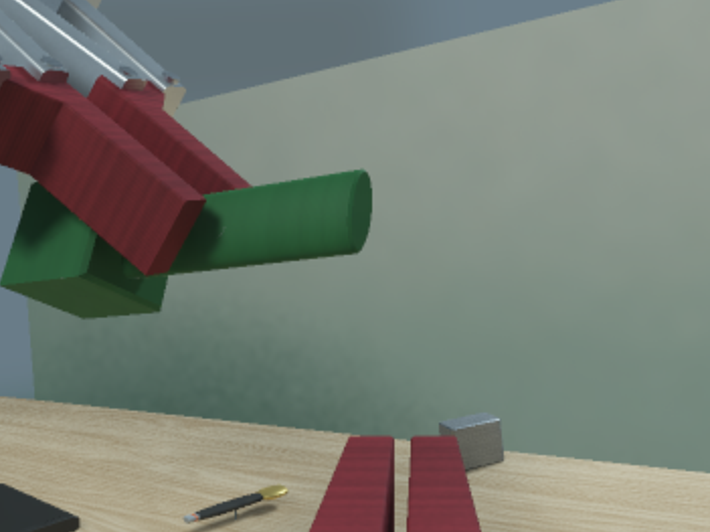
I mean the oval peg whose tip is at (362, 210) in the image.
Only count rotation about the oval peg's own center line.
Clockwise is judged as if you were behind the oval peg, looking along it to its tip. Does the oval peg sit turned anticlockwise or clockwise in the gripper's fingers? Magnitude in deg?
anticlockwise, 27°

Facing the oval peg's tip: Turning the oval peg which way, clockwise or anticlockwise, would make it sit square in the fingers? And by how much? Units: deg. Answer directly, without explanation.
anticlockwise, 27°

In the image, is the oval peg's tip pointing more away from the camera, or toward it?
toward

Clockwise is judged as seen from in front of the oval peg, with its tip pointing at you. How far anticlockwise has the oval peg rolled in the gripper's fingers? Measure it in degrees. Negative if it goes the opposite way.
-27
